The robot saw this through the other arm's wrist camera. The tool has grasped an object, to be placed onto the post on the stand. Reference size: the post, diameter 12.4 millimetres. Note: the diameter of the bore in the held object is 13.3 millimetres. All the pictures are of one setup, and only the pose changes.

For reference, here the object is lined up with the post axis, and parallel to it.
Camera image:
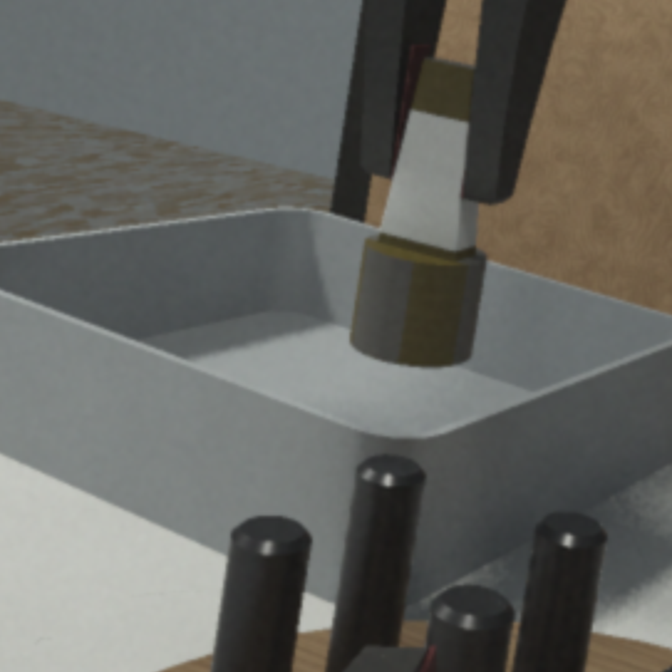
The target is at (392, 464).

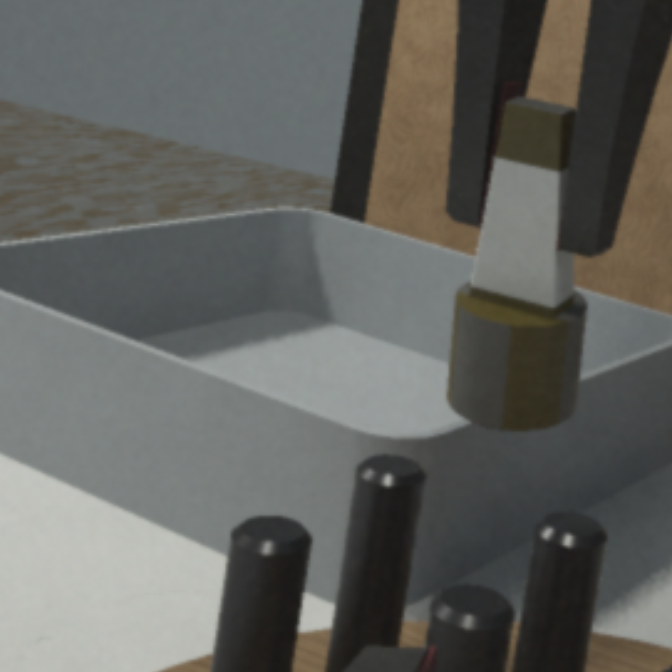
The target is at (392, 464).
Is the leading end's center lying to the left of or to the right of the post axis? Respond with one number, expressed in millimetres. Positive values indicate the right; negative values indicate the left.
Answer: 18

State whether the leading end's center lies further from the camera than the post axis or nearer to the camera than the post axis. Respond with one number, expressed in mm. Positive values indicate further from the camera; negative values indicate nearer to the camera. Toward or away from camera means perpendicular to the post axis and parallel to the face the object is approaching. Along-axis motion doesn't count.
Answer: -17

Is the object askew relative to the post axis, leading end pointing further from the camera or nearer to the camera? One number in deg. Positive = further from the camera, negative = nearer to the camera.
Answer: 7

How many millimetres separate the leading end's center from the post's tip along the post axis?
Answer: 20 mm

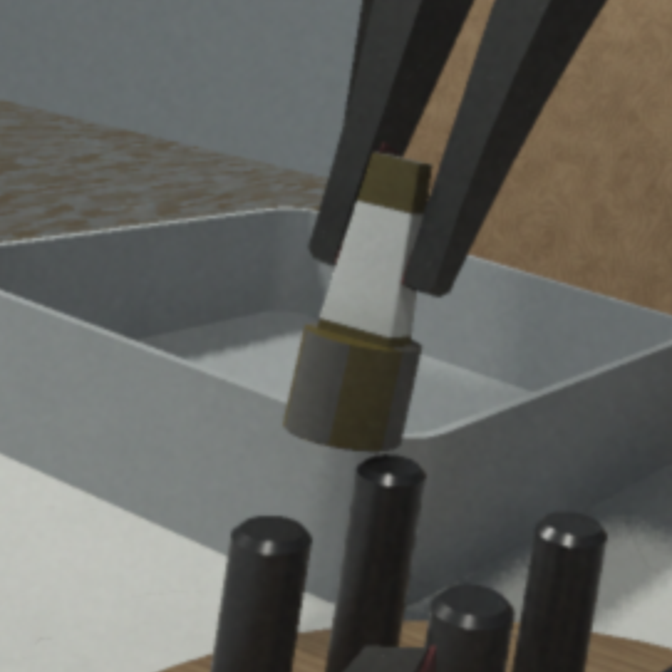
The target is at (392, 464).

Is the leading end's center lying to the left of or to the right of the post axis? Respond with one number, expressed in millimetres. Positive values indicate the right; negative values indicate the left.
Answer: -10

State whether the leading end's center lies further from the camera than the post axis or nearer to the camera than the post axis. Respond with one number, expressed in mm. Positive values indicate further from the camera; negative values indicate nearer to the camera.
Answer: 8

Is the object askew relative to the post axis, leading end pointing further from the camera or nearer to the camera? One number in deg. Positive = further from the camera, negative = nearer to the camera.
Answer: -7

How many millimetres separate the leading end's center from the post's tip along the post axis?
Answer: 2 mm
